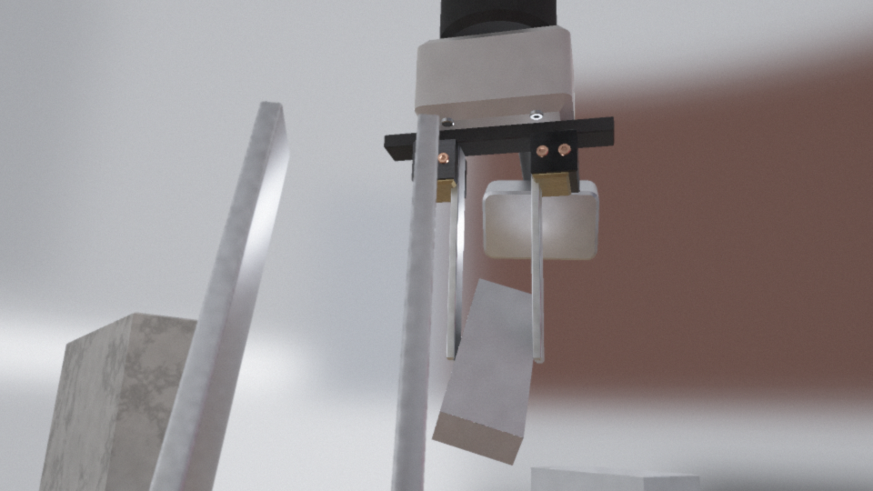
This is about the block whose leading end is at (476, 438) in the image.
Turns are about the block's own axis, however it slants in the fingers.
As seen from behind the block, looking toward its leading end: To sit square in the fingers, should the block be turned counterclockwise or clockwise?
clockwise
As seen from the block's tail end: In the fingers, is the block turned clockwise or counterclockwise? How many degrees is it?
21° counterclockwise
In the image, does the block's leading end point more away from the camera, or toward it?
toward
